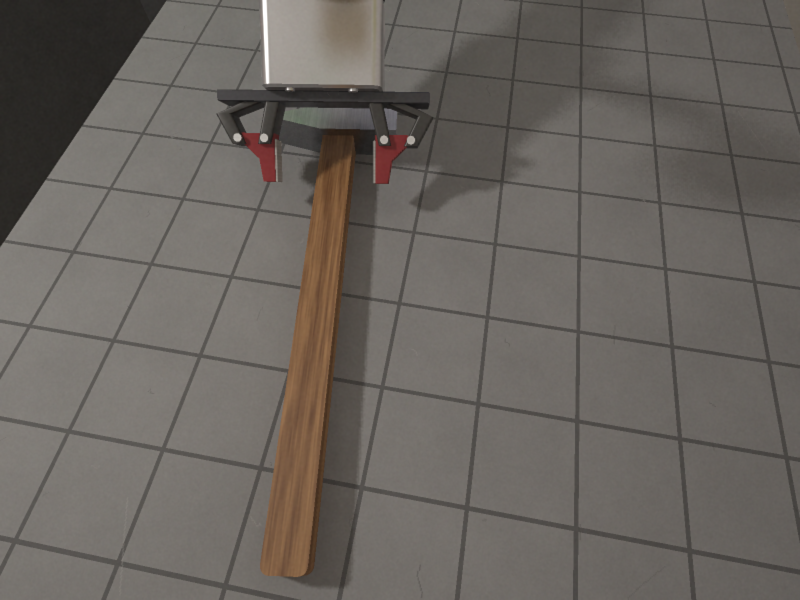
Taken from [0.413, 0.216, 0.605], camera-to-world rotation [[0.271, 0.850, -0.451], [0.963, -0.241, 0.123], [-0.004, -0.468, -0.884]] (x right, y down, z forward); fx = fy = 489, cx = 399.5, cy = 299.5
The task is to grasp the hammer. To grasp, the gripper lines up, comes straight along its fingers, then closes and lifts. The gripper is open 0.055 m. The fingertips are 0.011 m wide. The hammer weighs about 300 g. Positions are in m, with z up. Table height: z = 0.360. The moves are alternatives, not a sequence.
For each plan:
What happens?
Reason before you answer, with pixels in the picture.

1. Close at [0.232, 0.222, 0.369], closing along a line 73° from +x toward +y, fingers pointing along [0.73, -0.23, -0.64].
Open fingertips: [284, 223] and [376, 224]
Their height above the table: 0.009 m
Way in: clear.
The fingers overlap it by 0.017 m from their tips.
Width at the pads: 0.019 m
Once gripped, the pads press on it head-on.
Weight: about 300 g
Center of mass: [341, 154]
The pads can hold that.
Answer: It's held firmly, and lifts cleanly.

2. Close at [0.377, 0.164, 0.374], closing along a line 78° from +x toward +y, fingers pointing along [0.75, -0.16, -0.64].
Open fingertips: [203, 509] and [329, 501]
Their height above the table: 0.014 m
Way in: clear.
The fingers overlap it by 0.010 m from their tips.
Width at the pads: 0.021 m
Once gripped, the pads press on it about 10° from head-on.
Weight: about 300 g
Center of mass: [341, 154]
That's more twist than the pads can resist.
Answer: It swings in the fingers, since they grip too far from its center of mass.

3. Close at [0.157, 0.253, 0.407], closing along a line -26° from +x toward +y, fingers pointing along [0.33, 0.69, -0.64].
Open fingertips: [334, 109] and [355, 49]
Their height above the table: 0.047 m
Way in: clear.
Between the pads: nothing. They close 0.027 m to the side of it.
Answer: The fingers miss it, and close on air.
